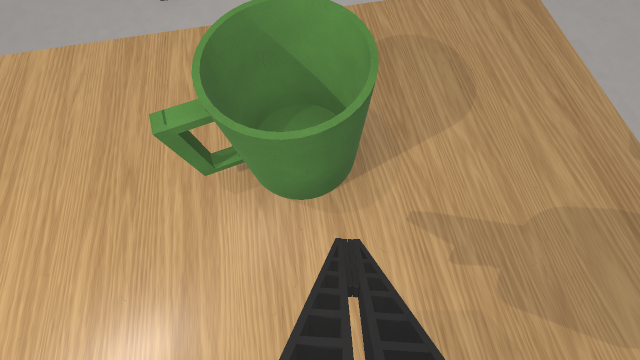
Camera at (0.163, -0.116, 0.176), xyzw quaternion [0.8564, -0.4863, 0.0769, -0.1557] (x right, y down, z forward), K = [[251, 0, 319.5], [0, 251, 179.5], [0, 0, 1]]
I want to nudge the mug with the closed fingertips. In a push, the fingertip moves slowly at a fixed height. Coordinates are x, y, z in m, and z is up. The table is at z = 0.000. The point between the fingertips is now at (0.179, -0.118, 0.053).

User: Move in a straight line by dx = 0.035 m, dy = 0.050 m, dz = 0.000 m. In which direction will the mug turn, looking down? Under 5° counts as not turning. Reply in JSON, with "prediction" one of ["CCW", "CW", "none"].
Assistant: {"prediction": "none"}

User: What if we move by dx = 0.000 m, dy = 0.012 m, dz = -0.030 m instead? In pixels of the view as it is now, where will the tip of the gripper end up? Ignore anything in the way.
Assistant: (325, 237)

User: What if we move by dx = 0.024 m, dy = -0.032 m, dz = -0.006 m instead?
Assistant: (425, 236)

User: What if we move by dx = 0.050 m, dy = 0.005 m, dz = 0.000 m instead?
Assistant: (384, 157)
